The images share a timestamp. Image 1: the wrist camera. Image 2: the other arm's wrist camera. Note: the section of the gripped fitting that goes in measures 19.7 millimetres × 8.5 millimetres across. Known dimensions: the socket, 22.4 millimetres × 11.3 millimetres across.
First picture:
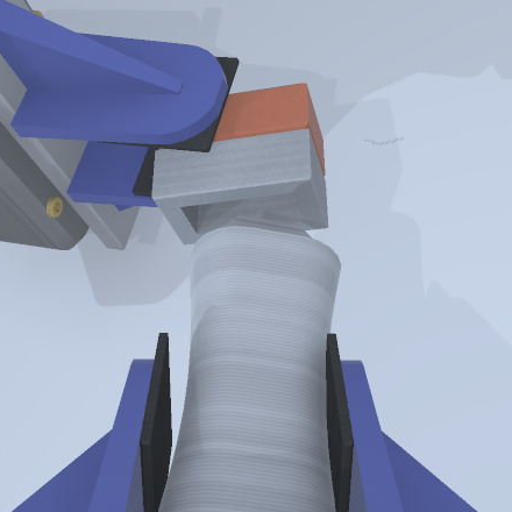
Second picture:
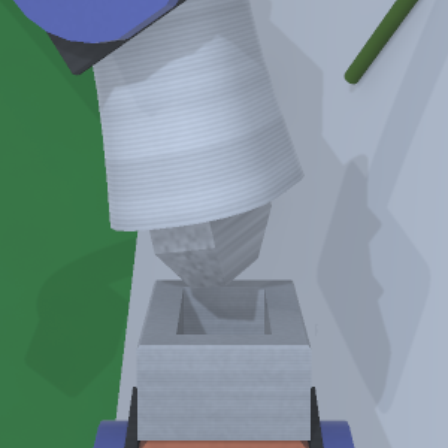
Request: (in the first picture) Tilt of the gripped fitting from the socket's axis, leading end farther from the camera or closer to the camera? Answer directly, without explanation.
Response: farther
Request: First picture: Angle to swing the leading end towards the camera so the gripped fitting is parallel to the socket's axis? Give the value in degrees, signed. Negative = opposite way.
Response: 11.4
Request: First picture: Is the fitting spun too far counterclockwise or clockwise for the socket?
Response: Clockwise
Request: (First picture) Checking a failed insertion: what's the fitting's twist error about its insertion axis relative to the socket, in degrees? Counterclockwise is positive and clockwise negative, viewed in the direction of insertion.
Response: -23.7°
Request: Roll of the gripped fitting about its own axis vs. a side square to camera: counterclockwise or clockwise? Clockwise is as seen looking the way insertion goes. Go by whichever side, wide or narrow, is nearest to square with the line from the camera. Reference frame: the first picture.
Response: clockwise
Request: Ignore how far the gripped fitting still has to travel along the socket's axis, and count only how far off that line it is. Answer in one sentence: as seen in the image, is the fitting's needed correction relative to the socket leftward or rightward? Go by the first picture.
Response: Its needed correction is leftward.
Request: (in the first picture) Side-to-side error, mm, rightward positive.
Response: 4.8 mm
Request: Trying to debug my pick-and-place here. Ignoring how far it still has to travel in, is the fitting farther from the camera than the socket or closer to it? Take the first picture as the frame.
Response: Closer
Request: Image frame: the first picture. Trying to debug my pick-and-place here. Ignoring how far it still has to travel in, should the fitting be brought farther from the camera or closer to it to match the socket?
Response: Farther
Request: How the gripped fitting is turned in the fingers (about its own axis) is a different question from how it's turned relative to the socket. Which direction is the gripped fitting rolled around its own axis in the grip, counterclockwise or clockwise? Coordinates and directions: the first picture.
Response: clockwise
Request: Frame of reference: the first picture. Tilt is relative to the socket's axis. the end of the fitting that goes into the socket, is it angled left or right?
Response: right
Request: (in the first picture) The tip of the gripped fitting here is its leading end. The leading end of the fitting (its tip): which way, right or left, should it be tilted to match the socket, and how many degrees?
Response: Left, 3.9°
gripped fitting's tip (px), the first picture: (267,227)
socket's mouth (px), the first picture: (242,214)
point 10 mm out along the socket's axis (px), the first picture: (242,259)
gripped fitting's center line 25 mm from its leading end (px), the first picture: (259,337)
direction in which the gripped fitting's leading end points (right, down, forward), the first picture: [0.06, -0.71, 0.71]
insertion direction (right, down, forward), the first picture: [0.00, -0.83, 0.55]
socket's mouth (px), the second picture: (223,308)
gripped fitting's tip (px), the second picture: (225,273)
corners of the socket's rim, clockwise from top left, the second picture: (183,286), (264,286), (271,334), (176,334)
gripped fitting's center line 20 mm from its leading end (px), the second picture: (194,127)
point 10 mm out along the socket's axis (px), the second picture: (223,232)
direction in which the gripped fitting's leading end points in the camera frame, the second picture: [0.21, 0.97, 0.14]
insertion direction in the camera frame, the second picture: [0.00, 0.99, 0.12]
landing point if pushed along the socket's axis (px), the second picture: (225,298)
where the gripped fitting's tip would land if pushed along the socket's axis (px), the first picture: (267,212)
